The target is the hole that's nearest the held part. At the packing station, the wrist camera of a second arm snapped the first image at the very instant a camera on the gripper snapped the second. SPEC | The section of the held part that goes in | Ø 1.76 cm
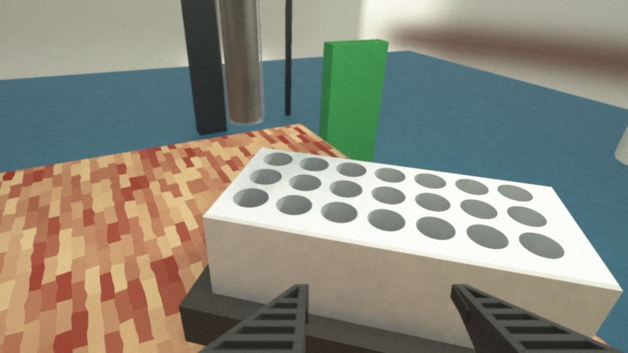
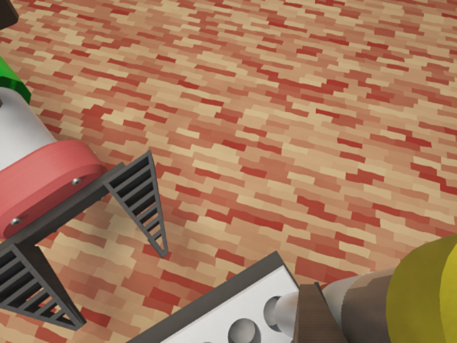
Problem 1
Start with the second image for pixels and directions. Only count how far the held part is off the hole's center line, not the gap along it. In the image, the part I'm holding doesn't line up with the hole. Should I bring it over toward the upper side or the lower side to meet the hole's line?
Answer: lower
